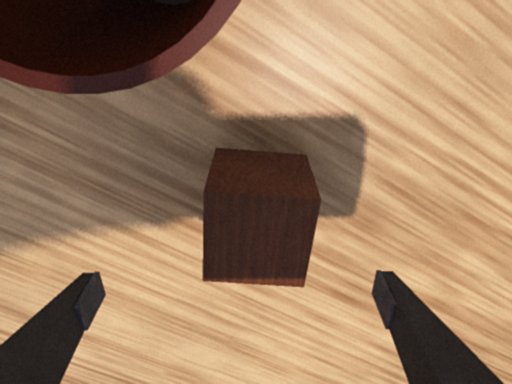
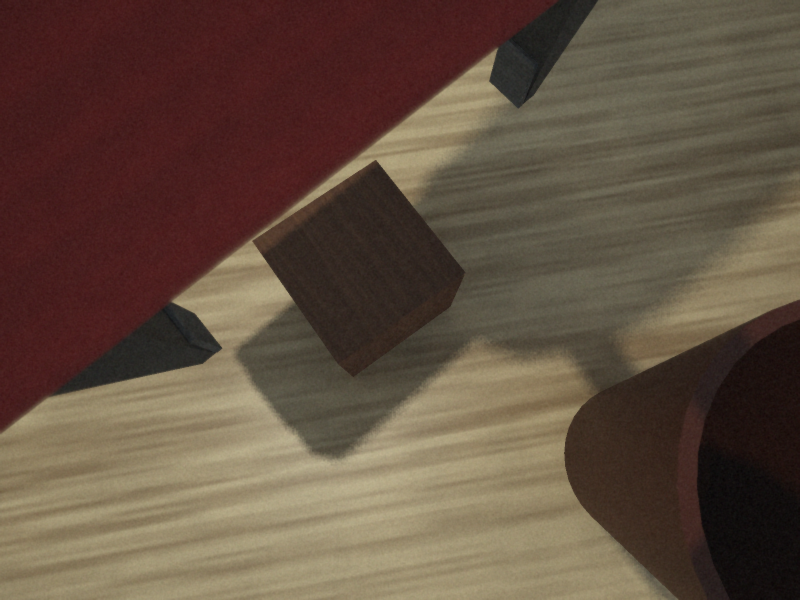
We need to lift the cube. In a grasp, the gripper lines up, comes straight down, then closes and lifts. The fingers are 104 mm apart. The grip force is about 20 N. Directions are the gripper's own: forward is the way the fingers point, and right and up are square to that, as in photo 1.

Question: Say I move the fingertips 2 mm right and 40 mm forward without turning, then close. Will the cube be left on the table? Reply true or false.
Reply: false
